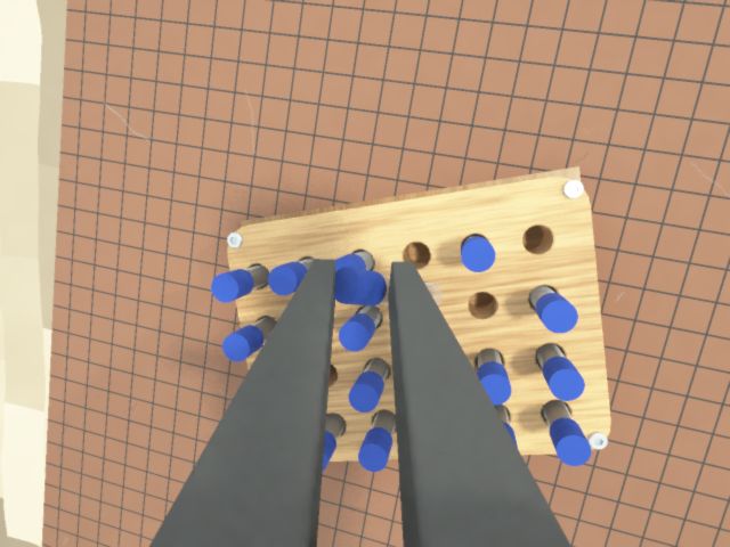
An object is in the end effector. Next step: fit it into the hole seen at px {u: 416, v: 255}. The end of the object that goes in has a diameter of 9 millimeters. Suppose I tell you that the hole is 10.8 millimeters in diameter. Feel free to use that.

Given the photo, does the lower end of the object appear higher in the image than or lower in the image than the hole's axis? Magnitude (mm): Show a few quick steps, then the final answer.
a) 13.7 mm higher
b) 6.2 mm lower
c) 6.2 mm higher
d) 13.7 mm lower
Leading end at x=433, y=296, hole at x=416, y=255
Gap along the axis ≈ 9.9 mm
Pushed straight in, it lands at x=434, y=291
Its miss has a component of 34.8 px down in the image
Scale that way ≈ 2.54 px/mm
Offset = 34.8 / 2.54 = 13.7 mm
Answer: d
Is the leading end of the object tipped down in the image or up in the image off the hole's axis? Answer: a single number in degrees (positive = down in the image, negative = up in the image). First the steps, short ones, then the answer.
Leading end at x=433, y=296
30 mm back along its center line: x=385, y=290
If it were straight, that would be at x=427, y=314
The difference has a component of 20.1 px up in the image
At about 3.14 px/mm, that's 20.1 / 3.14 = 6.4 mm
Its tail end leans asin(6.4 / 30) = 12° that way, so its leading end points down in the image
Answer: +12
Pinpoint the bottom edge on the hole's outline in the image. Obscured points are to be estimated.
x=416, y=269
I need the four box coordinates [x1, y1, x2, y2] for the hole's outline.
[402, 242, 430, 269]
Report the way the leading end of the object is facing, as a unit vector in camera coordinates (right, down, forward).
[0.62, 0.10, 0.77]
